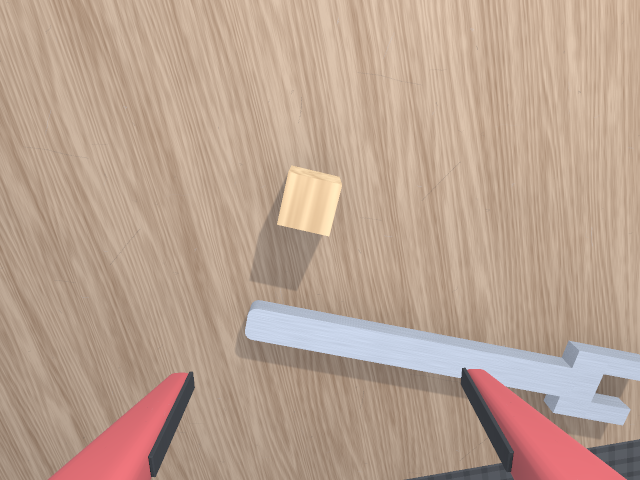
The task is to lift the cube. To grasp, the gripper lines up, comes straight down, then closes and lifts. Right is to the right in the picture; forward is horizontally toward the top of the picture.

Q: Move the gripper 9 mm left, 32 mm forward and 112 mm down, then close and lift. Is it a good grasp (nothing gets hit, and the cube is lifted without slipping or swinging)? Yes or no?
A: Yes
